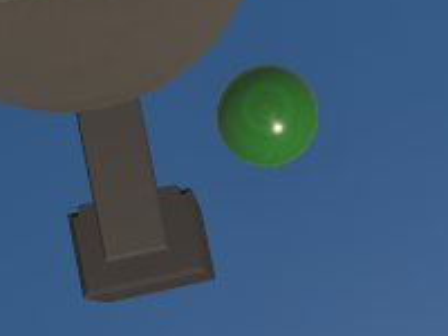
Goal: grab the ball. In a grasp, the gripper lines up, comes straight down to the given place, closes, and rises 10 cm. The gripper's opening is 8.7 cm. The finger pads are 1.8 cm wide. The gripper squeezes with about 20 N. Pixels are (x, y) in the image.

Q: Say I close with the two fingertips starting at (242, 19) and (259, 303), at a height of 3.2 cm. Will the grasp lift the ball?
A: No.
